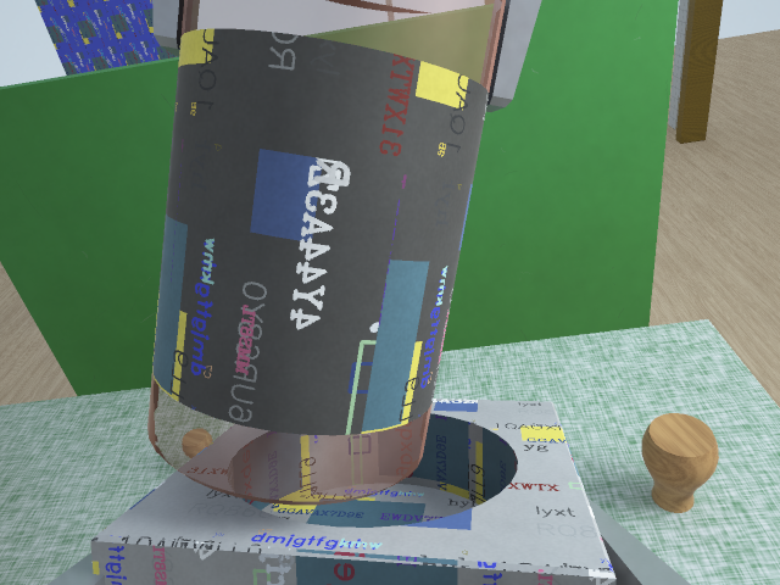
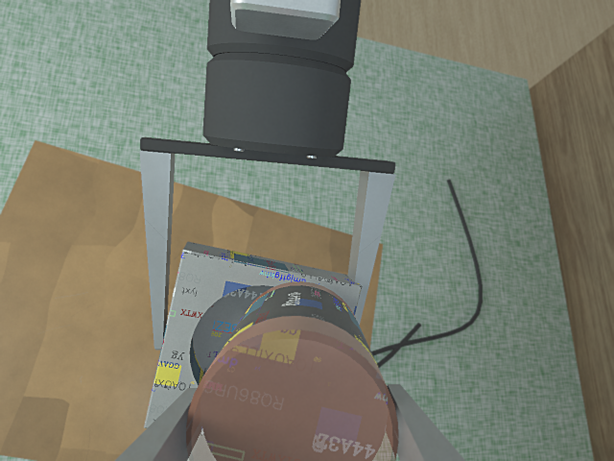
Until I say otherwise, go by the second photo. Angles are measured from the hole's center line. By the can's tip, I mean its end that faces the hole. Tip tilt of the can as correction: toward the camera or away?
As correction, the tip should be tilted 8° toward the camera.

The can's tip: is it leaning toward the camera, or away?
away

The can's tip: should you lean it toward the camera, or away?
toward

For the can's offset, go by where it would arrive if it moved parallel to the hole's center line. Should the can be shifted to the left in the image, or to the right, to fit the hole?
It should be shifted to the left.

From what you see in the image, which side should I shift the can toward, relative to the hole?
The left

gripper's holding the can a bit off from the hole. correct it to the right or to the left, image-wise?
to the left

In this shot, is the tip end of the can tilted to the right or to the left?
It's tilted to the right.

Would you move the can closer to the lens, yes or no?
No

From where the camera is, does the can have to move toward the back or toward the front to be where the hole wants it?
back

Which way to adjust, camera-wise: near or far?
Far.
